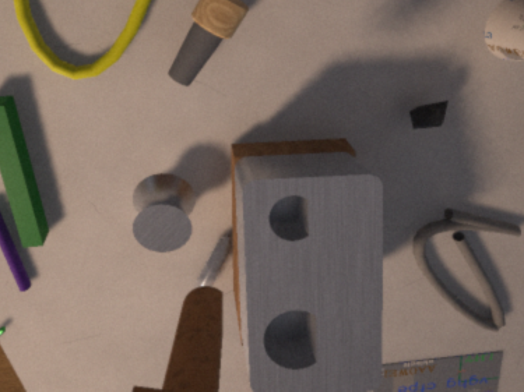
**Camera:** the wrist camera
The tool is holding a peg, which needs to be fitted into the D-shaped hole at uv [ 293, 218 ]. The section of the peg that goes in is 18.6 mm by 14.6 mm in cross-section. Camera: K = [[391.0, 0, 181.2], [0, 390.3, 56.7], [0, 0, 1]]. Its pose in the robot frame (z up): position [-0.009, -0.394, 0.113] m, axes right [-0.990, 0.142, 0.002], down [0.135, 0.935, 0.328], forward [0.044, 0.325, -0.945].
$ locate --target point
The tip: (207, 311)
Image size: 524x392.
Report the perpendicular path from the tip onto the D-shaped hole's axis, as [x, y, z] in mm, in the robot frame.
[-41.2, -10.2, -3.1]

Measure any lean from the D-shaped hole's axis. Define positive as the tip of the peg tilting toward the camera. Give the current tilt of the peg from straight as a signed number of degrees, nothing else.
-10

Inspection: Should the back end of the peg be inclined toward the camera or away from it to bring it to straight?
The back end should be inclined 10° away from the camera.

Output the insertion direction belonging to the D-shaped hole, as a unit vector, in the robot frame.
[0.02, 0.22, -0.98]

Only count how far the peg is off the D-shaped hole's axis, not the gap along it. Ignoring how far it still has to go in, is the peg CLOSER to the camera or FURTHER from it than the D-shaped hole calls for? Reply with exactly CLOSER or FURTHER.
FURTHER

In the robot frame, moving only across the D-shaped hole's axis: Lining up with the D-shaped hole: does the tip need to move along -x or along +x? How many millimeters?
-x, 41.2 mm

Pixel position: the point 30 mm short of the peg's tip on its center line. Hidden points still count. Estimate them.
(198, 377)

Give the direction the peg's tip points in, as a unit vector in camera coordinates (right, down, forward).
[0.15, 0.02, 0.99]

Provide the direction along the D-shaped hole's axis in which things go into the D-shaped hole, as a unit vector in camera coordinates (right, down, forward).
[0.01, -0.11, 0.99]

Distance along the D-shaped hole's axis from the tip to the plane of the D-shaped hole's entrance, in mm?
34.6 mm

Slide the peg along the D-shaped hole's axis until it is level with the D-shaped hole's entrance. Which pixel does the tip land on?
(203, 252)

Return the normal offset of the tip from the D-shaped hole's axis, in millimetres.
42.6 mm
